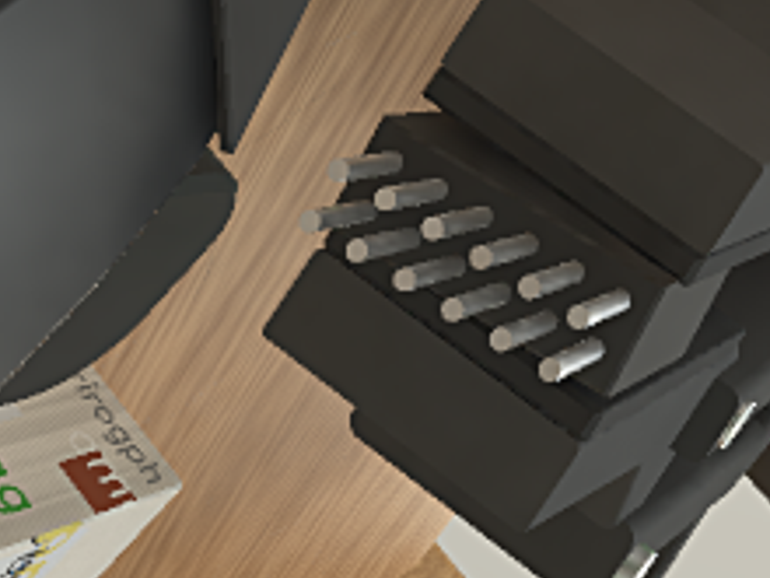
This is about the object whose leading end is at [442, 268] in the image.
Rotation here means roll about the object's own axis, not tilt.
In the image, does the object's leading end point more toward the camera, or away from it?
Toward

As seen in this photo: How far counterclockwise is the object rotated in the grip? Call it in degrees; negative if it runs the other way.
5

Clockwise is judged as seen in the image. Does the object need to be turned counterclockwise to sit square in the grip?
No
